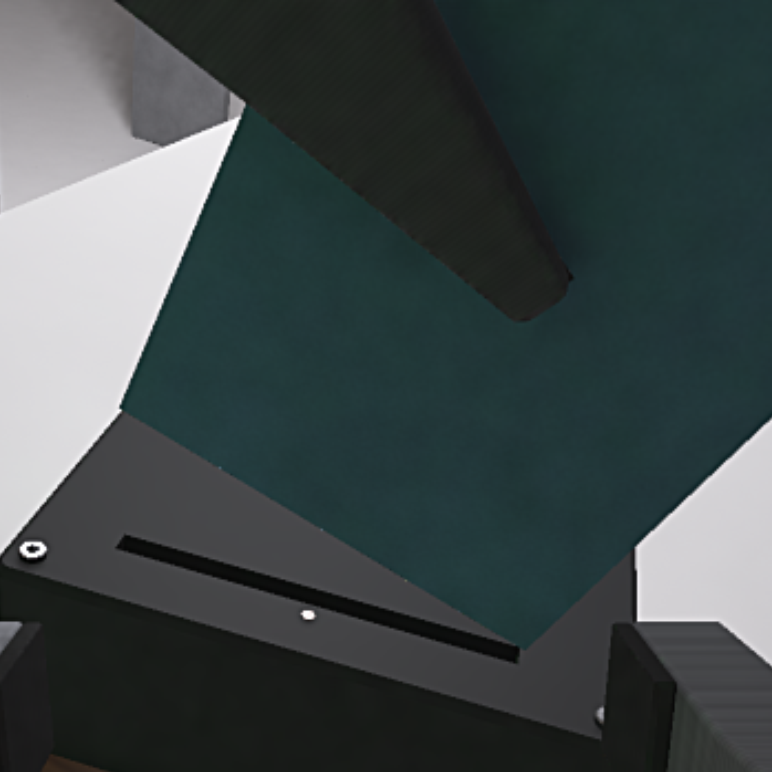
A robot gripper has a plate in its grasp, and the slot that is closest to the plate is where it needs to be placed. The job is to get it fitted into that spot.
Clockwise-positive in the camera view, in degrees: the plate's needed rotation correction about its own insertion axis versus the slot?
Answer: -2°

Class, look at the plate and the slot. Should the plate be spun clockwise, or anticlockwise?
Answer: anticlockwise

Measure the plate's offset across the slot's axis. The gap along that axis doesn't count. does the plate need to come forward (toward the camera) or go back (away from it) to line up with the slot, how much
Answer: back, 7.4 mm

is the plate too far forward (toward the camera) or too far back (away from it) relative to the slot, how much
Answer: too far forward, 7.4 mm

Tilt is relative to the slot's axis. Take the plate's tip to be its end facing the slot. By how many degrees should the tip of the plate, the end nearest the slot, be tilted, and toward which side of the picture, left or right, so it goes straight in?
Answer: 18° to the right

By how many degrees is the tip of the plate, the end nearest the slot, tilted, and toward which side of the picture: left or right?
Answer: 18° to the left

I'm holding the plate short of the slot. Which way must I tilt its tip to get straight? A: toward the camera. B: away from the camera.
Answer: A

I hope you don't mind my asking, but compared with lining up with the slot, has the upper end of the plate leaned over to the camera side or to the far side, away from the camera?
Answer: Camera side
